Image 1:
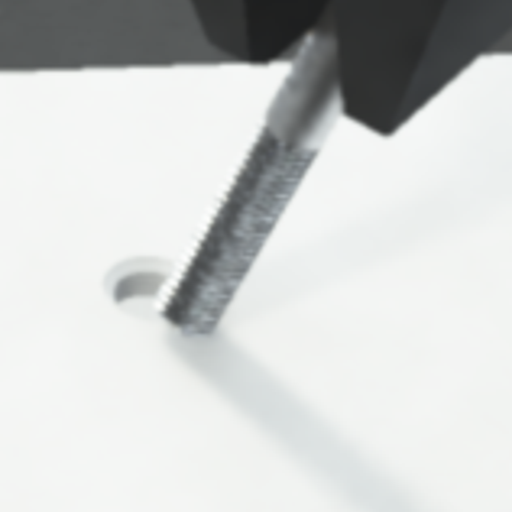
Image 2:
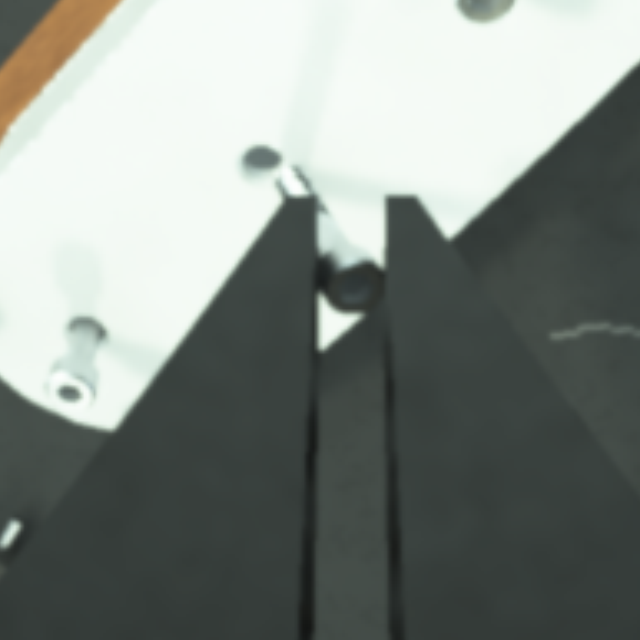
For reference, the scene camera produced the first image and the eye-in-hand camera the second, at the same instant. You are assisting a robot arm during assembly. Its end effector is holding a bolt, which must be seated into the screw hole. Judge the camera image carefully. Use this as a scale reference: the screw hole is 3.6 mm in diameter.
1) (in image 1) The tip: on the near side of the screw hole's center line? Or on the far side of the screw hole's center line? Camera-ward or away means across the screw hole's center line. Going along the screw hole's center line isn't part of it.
near side

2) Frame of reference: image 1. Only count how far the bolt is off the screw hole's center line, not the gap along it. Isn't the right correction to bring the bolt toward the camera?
No

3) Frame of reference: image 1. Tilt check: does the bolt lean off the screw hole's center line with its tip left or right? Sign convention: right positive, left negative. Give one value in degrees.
-18.7

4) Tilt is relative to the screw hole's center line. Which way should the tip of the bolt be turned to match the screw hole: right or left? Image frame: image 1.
Right
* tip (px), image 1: (183, 315)
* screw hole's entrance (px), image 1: (154, 288)
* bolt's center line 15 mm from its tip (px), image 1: (328, 70)
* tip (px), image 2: (290, 179)
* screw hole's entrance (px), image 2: (262, 165)
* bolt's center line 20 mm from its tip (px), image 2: (347, 275)
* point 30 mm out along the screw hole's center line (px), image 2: (235, 398)
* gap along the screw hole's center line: 0.6 mm
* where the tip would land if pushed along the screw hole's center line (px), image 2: (290, 176)
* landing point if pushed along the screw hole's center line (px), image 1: (182, 325)

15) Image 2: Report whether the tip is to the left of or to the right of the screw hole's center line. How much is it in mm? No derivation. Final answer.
right, 2.5 mm

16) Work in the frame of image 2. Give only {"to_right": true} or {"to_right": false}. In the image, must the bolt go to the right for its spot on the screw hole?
{"to_right": false}
